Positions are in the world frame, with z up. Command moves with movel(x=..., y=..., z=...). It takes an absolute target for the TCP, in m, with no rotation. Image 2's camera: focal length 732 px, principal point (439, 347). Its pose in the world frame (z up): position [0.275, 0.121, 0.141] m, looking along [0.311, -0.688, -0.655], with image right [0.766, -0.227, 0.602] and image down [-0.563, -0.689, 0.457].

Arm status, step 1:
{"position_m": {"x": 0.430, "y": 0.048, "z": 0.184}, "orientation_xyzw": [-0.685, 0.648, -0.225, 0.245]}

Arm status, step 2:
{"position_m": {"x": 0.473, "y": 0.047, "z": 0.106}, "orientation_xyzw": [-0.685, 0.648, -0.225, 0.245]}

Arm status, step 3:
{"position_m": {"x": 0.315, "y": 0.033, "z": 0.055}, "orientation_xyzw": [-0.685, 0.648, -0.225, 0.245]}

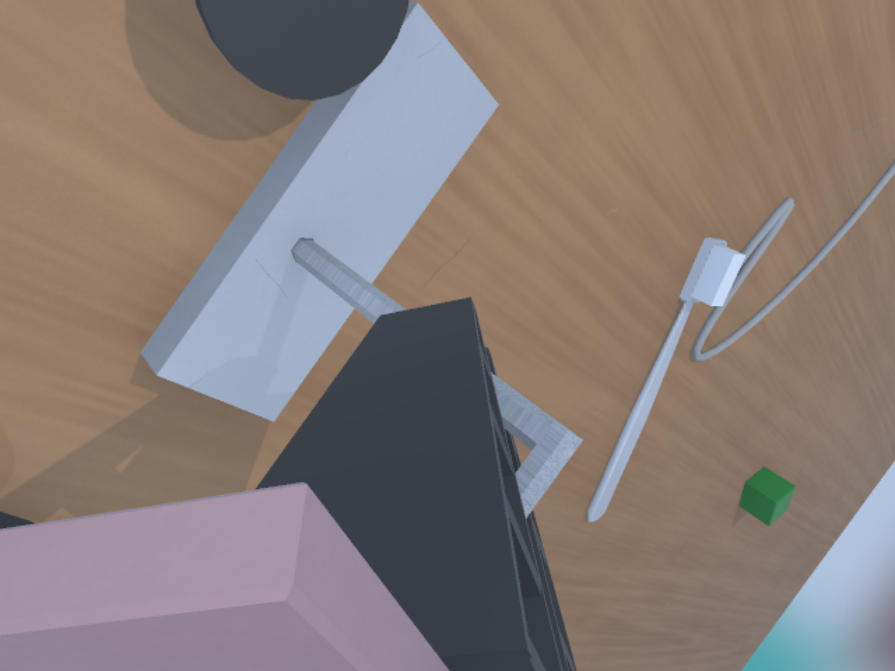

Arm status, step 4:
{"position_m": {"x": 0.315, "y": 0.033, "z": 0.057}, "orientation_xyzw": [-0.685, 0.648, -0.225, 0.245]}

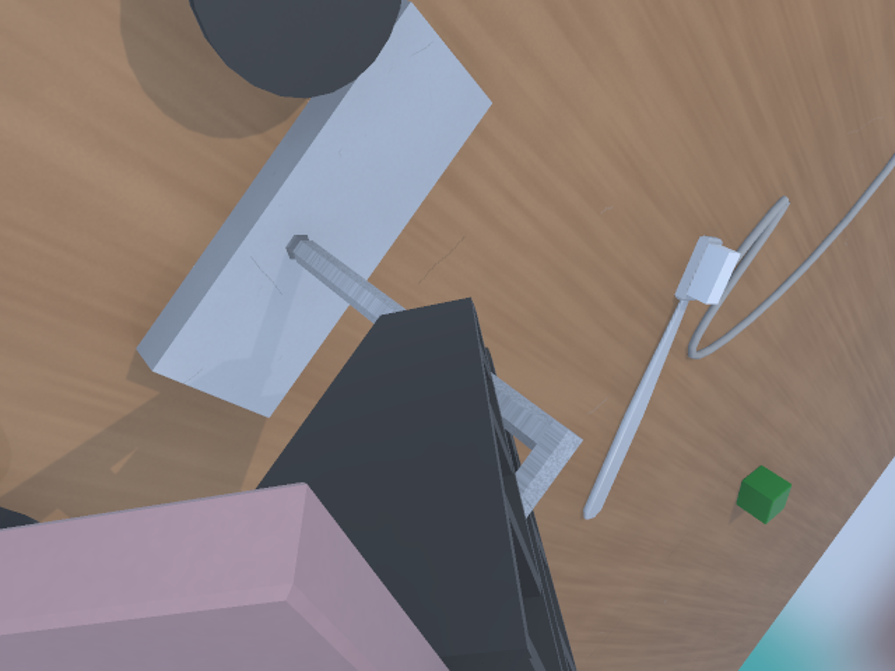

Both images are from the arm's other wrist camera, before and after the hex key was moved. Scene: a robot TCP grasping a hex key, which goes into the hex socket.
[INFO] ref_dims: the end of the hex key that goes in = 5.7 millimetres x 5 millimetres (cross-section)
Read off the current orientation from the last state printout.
[-0.685, 0.648, -0.225, 0.245]
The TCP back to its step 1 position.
movel(x=0.430, y=0.048, z=0.184)
